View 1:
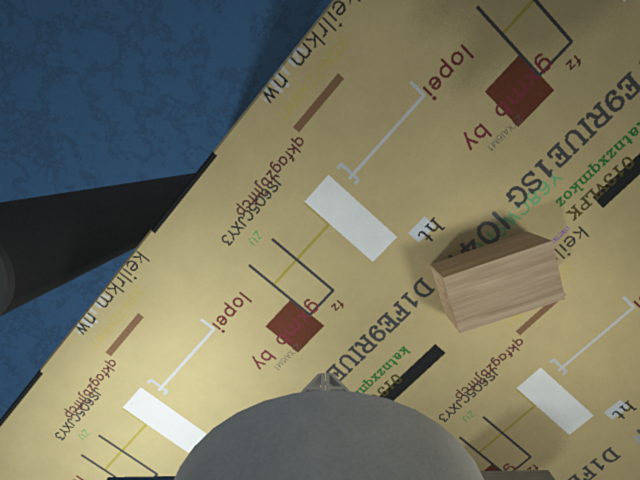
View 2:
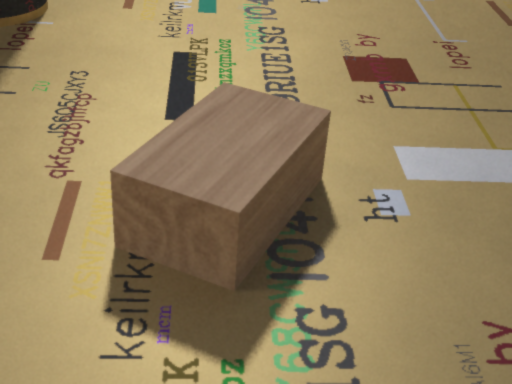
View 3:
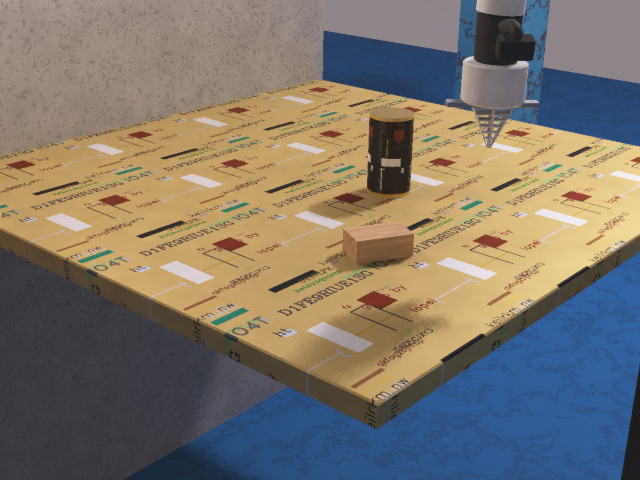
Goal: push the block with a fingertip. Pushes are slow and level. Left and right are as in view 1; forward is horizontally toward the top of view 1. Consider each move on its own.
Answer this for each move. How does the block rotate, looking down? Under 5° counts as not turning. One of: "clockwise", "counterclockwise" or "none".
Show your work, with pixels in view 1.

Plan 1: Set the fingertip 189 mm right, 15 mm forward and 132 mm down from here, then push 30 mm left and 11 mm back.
Center of mass: [494, 281]
Path: [575, 252] to [533, 266]
Looking along the push, its line passes 1 mm right of the center of mass.
That leaves almost no lever to turn it.
Answer: none

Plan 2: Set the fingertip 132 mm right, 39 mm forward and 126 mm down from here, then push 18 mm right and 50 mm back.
Center of mass: [494, 281]
Path: [507, 222] to [523, 287]
Looking along the push, its line passes 18 mm left of the center of mass.
Pushing on the left turns it clockwise.
Answer: clockwise

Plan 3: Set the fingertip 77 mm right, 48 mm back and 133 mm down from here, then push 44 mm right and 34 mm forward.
Center of mass: [494, 281]
Path: [419, 328] to [480, 288]
The line of the push goes through the center of mass.
That leaves almost no lever to turn it.
Answer: none

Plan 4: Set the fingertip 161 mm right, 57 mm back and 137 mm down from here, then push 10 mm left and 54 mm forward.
Center of mass: [494, 281]
Path: [521, 336] to [518, 273]
Looking along the push, its line passes 22 mm right of the center of mass.
Pushing on the right turns it counterclockwise.
Answer: counterclockwise

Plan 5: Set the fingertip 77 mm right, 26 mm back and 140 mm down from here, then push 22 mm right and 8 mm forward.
Center of mass: [494, 281]
Path: [419, 299] to [447, 289]
Looking along the push, its line passes 1 mm left of the center of mass.
That leaves almost no lever to turn it.
Answer: none

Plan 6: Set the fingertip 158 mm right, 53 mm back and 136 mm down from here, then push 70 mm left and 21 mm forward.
Center of mass: [494, 281]
Path: [518, 332] to [433, 308]
Looking along the push, its line passes 36 mm left of the center of mass.
Pushing on the left turns it clockwise.
Answer: clockwise
